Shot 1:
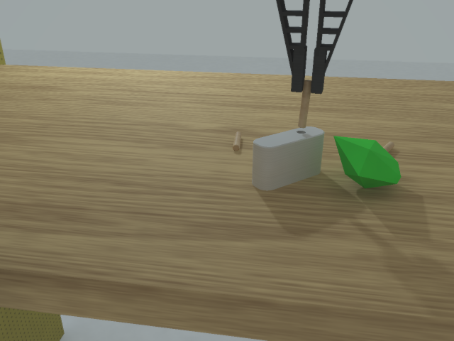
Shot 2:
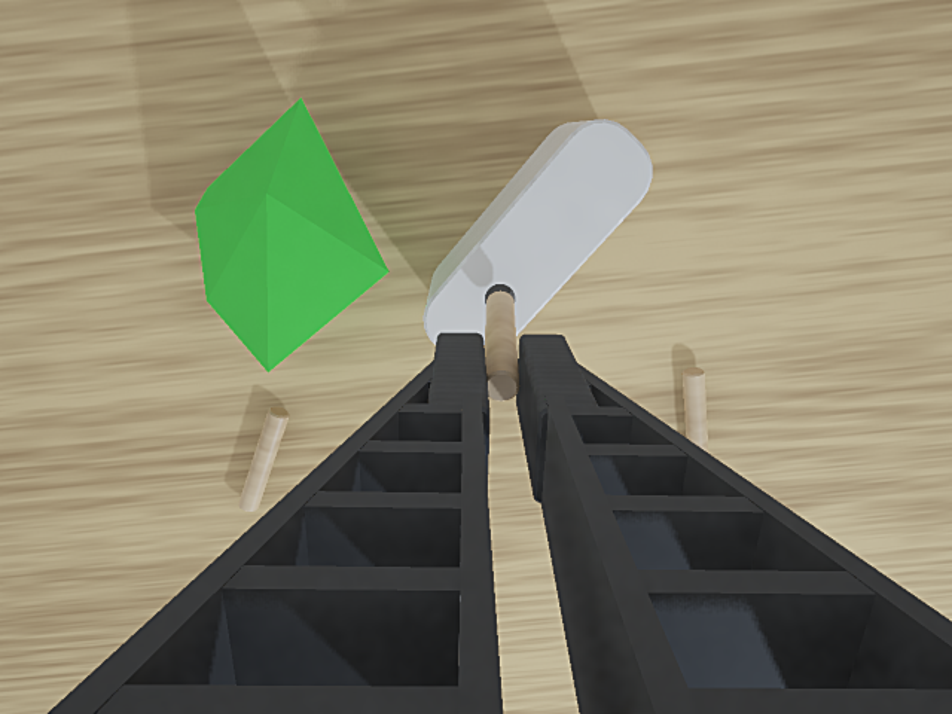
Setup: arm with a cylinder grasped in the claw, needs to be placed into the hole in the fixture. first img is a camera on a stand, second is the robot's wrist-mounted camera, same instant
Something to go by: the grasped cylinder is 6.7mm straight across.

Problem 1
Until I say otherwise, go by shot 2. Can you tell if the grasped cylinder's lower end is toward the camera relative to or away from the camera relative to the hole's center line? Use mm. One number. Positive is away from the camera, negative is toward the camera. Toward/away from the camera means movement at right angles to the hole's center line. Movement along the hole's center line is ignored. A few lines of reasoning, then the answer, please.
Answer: Shot 2: leading end at [500, 303], hole at [499, 298]
Shot 1: leading end at [301, 127], hole at [301, 132]
Let g be the gap along the axis, d the offset away from shot 2's camera, and s the offset to the right in shot 2
s ≈ -0.2 mm
In shot 2 it looks 1.0 mm out along the axis: 0.26 g + 0.97 d = 1.0
In shot 1 it looks 4.0 mm out along the axis: 0.94 g + 0.33 d - 0.05 s = 4.0
Solving: g = 4.3 mm, d = -0.1 mm
So: -0.1
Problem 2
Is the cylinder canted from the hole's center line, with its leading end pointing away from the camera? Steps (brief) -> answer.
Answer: If it were straight, the cylinder would be seen about 16° from end-on
It's seen about 23° from end-on
Its tail end leans 23 - 16 = 7° away from the camera, so its leading end points toward the camera
So: No
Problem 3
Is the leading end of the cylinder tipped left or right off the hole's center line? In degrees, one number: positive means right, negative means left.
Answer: 4
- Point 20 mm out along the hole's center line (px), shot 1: [303, 108]
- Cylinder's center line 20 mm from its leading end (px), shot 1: [305, 103]
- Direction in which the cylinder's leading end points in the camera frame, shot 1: [-0.08, 0.95, 0.30]
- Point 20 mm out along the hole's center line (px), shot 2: [504, 322]
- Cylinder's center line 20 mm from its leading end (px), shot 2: [500, 341]
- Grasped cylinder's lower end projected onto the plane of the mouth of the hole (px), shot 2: [499, 298]
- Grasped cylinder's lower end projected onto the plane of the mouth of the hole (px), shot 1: [301, 132]
